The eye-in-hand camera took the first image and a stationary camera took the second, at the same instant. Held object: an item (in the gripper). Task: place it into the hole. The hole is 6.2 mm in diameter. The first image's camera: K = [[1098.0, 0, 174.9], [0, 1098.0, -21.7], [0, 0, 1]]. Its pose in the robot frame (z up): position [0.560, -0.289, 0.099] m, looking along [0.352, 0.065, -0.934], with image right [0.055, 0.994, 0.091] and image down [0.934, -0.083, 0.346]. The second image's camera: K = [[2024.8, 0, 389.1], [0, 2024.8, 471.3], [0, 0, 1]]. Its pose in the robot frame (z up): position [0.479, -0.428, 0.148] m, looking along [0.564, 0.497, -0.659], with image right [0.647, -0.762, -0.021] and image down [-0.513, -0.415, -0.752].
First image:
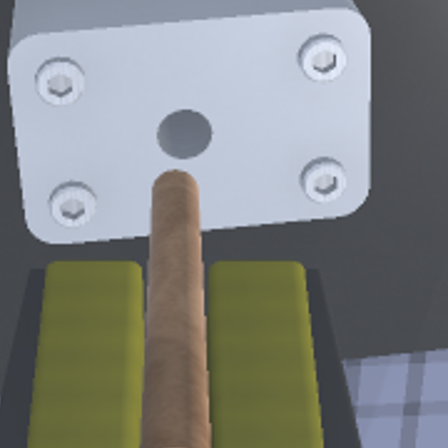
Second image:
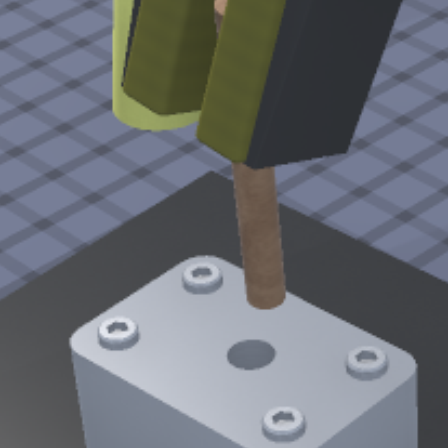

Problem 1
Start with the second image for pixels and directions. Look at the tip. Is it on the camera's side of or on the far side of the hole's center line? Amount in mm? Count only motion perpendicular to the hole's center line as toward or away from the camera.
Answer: 0 mm

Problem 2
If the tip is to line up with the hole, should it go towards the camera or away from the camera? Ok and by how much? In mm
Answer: 0 mm

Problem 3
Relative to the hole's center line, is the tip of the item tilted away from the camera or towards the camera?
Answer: away
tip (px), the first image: [175, 191]
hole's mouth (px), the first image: [184, 134]
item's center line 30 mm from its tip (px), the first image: [175, 360]
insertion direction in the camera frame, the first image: [-0.09, -0.35, 0.93]
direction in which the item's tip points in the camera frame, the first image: [0.00, -0.25, 0.97]
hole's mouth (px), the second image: [251, 354]
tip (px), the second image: [266, 295]
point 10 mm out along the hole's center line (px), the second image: [245, 290]
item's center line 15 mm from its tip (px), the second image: [256, 203]
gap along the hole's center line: 9 mm
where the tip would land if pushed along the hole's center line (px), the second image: [270, 354]
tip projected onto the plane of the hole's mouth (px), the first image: [167, 148]
